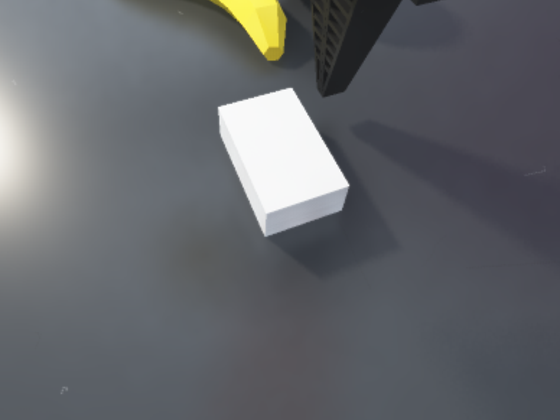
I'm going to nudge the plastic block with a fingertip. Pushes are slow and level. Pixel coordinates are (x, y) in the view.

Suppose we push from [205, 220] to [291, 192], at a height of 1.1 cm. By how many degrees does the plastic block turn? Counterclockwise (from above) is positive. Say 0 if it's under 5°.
28

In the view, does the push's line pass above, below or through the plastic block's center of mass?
Below it

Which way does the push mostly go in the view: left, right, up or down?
right
